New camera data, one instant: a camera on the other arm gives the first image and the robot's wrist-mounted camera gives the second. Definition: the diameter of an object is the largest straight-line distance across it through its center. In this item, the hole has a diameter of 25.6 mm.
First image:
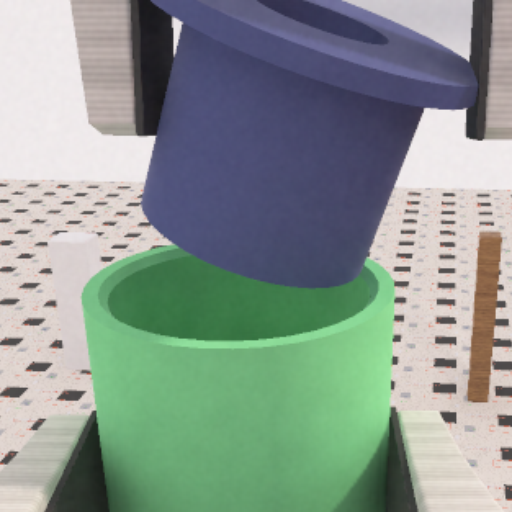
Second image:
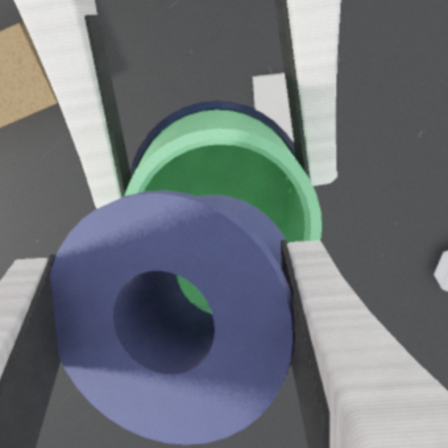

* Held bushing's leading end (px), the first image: [254, 229]
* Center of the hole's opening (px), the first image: [239, 284]
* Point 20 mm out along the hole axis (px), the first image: [230, 68]
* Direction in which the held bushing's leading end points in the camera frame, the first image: [-0.31, 0.81, 0.50]
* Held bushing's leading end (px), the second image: [217, 272]
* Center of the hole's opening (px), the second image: [220, 229]
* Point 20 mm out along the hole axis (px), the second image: [223, 273]
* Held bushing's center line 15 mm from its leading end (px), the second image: [181, 306]
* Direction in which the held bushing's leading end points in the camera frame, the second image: [0.32, -0.21, 0.92]
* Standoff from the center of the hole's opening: 4 mm
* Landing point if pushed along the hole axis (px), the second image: [217, 264]
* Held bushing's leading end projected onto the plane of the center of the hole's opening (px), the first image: [256, 266]

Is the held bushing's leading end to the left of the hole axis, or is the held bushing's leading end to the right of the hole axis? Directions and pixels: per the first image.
Right

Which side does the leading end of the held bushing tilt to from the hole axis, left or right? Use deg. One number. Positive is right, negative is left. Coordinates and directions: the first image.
-18.0

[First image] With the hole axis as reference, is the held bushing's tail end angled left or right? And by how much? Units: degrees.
18.0° right

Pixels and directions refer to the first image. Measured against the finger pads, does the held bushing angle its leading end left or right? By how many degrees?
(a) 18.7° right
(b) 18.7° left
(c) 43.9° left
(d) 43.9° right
b

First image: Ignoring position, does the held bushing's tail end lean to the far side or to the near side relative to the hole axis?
Near side

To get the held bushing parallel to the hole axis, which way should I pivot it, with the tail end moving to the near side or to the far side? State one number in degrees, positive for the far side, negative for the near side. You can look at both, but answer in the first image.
6.1

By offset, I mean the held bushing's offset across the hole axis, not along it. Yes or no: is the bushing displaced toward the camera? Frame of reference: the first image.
No

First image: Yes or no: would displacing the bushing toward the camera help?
Yes

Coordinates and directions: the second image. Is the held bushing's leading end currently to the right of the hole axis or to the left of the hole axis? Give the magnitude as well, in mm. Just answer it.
1 mm left
